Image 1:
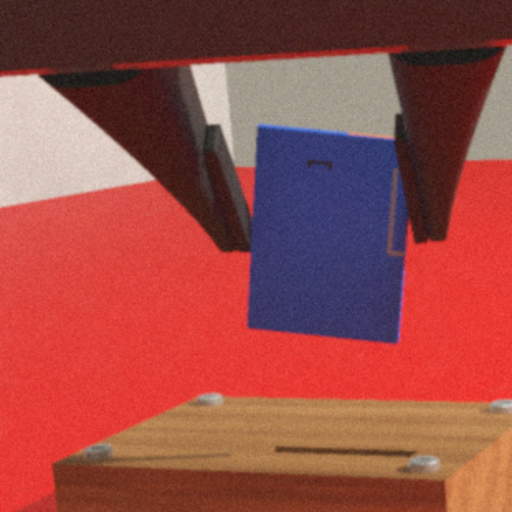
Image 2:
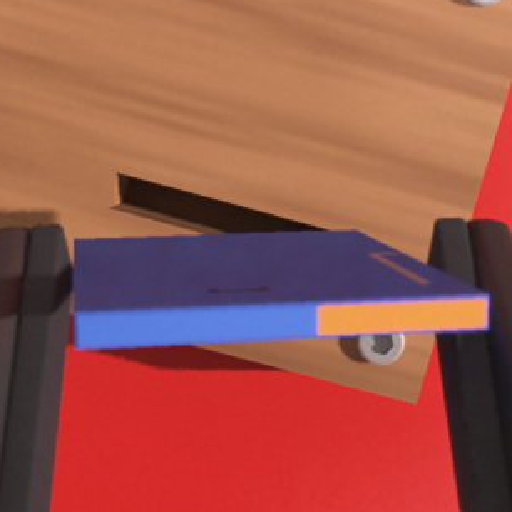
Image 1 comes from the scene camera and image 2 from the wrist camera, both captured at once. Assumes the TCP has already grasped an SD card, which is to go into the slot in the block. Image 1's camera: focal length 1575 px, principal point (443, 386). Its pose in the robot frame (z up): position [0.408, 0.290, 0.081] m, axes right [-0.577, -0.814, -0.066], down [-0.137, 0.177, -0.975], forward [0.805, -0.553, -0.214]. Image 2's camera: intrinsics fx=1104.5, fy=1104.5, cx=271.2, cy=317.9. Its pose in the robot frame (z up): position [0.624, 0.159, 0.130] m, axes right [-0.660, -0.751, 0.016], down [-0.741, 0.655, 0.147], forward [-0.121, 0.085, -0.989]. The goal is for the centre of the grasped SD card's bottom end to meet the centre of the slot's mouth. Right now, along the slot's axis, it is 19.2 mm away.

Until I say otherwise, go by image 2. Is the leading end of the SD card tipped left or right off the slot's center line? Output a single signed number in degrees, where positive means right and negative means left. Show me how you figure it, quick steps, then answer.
Leading end at (217, 246)
30 mm back along its center line: (281, 315)
If it were straight, that would be at (200, 288)
The difference has a component of 81.0 px right
At about 17.17 px/mm, that's 81.0 / 17.17 = 4.7 mm
Its rear end leans asin(4.7 / 30) = 9° that way, so its leading end points left
Final answer: -9
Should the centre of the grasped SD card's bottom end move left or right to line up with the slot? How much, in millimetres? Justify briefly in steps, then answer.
Leading end at (217, 246), slot at (235, 223)
Gap along the axis ≈ 19.2 mm
Pushed straight in, it lands at (223, 230)
Its miss has a component of 11.5 px left
Scale that way ≈ 9.81 px/mm
Offset = 11.5 / 9.81 = 1.2 mm
Final answer: 1.2 mm right
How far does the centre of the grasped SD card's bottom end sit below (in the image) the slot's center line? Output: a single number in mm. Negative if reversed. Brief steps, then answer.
Leading end at (217, 246), slot at (235, 223)
Gap along the axis ≈ 19.2 mm
Pushed straight in, it lands at (223, 230)
Its miss has a component of 7.3 px toward the bottom of the picture
Scale that way ≈ 9.82 px/mm
Offset = 7.3 / 9.82 = 0.7 mm
Final answer: +0.7
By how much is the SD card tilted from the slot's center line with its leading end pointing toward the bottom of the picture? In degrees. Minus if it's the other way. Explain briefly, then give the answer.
Leading end at (217, 246)
30 mm back along its center line: (281, 315)
If it were straight, that would be at (200, 288)
The difference has a component of 27.6 px toward the bottom of the picture
At about 17.02 px/mm, that's 27.6 / 17.02 = 1.6 mm
Its rear end leans asin(1.6 / 30) = 3° that way, so its leading end points toward the top of the picture
Final answer: -3
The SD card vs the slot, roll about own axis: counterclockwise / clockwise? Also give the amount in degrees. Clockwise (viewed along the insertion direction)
16° counterclockwise
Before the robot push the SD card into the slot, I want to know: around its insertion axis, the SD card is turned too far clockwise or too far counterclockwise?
Too far counterclockwise
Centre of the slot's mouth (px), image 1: (340, 451)
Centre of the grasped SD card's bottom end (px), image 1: (322, 335)
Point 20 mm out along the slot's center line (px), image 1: (330, 329)
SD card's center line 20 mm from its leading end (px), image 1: (331, 210)
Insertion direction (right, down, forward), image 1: [0.07, 0.97, 0.21]
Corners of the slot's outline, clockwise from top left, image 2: (117, 172), (360, 238), (351, 273), (108, 208)
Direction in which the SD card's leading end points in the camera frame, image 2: [-0.17, -0.20, 0.96]
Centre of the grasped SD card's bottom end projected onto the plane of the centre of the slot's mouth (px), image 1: (332, 452)
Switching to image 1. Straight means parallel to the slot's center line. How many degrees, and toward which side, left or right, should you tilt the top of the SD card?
8 degrees, left
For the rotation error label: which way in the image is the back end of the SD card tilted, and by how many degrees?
Right, 8°
